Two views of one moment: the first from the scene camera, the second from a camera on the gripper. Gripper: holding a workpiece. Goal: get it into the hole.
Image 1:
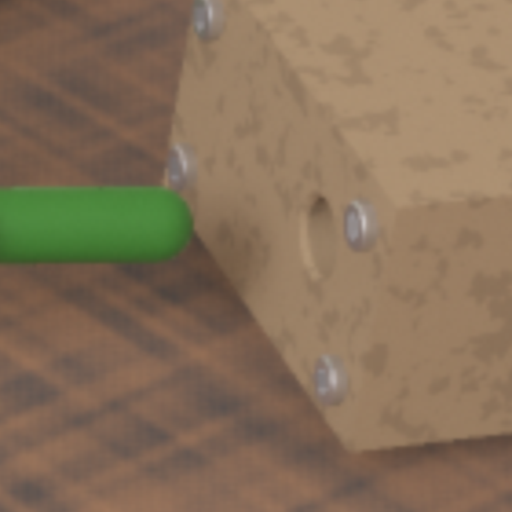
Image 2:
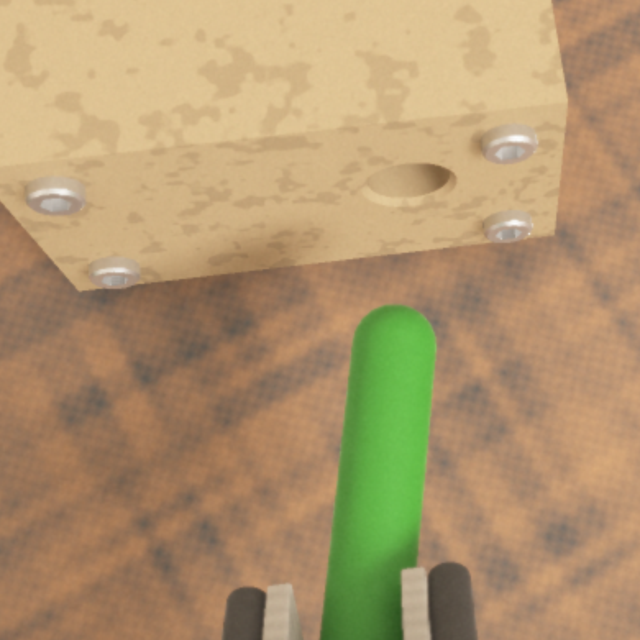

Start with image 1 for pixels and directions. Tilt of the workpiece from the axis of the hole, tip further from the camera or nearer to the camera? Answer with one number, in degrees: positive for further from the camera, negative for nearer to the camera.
-10
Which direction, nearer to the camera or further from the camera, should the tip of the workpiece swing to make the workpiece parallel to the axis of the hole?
further
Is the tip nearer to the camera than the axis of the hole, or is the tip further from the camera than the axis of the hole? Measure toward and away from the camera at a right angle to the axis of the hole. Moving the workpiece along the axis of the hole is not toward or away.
further
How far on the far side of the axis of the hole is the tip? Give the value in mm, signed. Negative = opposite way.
0.9
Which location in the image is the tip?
[192, 224]
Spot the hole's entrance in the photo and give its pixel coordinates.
[318, 238]
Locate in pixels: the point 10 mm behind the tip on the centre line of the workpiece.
[97, 225]
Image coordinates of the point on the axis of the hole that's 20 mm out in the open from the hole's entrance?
[140, 258]
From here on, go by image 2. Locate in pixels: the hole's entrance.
[409, 185]
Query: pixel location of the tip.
[398, 307]
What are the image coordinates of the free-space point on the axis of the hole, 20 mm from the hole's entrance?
[431, 373]
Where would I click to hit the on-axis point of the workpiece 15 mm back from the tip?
[383, 460]
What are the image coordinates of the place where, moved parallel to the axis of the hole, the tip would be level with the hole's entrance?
[384, 180]
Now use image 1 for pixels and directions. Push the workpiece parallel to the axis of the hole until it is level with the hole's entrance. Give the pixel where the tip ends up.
[312, 210]
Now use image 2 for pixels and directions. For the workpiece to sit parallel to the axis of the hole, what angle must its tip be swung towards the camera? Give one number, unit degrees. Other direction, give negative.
-1
